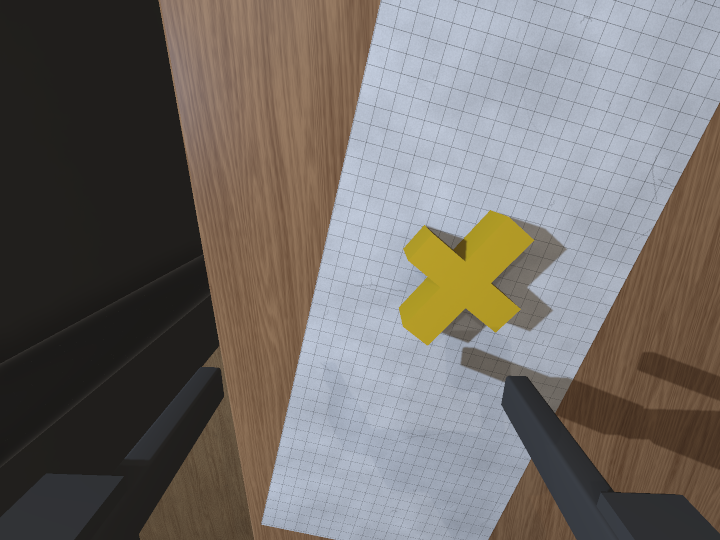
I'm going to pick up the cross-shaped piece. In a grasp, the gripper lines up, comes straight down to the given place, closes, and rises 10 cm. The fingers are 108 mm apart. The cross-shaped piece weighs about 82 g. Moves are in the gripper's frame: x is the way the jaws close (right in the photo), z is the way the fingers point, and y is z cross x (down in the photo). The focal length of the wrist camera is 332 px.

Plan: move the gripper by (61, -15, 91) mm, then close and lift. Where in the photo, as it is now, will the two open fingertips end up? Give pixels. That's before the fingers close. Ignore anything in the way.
(376, 276) and (548, 280)

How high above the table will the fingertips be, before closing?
21 mm

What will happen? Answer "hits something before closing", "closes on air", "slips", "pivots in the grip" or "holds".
holds

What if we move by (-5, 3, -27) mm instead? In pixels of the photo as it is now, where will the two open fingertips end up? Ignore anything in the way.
(172, 444) and (520, 455)

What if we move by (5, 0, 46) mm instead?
(269, 327) and (478, 333)

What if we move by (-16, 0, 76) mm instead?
(248, 303) and (426, 308)

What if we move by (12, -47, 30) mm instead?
(268, 248) and (520, 253)

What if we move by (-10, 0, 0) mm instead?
(196, 382) and (476, 390)

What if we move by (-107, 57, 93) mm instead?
(136, 365) and (287, 369)

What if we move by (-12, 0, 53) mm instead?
(242, 320) and (442, 326)
